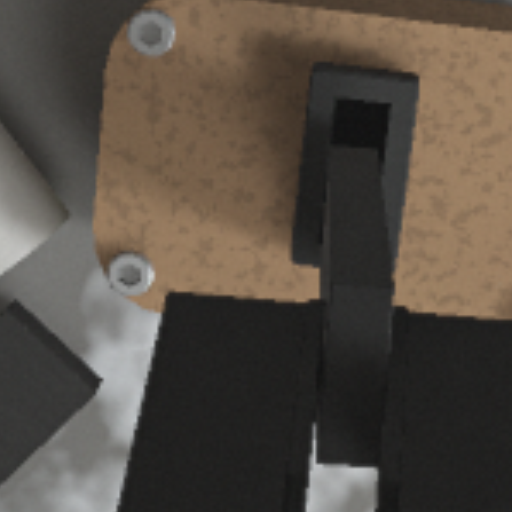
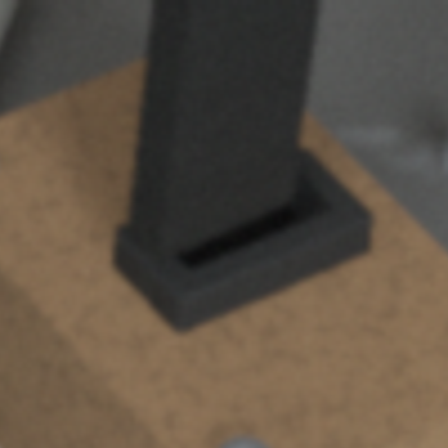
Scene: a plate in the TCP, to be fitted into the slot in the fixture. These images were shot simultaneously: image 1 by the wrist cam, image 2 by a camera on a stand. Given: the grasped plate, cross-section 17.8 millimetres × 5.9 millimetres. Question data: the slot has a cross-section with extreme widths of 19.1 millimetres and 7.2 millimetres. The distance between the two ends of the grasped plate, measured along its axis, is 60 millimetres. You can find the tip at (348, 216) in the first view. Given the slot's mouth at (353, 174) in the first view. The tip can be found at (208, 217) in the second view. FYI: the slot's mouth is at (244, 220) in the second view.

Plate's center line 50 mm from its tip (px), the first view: (353, 341)
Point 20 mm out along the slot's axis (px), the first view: (348, 213)
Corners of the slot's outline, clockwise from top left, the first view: (334, 96), (391, 103), (372, 250), (316, 243)
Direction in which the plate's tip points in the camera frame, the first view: [-0.04, -0.27, 0.96]
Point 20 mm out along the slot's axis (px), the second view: (257, 78)
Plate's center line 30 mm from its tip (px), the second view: (236, 5)
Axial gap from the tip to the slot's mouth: 3 mm
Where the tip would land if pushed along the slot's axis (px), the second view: (207, 236)
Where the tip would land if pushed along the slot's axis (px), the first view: (348, 211)
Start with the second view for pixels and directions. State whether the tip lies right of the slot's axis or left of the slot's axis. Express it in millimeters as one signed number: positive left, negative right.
+4
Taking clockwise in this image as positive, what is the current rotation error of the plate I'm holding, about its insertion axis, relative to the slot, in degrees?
-2.1°
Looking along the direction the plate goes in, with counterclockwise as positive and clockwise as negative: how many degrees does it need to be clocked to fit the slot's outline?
-2.1°
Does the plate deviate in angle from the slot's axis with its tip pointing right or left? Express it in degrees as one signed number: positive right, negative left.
-1.9
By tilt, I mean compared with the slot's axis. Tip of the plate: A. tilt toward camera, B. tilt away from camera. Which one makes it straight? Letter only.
A
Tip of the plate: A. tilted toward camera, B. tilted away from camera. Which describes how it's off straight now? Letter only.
B
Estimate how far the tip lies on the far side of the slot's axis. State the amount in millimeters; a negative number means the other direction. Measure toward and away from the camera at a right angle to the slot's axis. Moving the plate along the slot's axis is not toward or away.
-3
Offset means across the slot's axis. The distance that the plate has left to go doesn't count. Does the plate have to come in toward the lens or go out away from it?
out
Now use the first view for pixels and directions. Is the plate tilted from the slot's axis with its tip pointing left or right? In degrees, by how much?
Left, 2.4 degrees
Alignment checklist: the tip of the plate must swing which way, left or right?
right
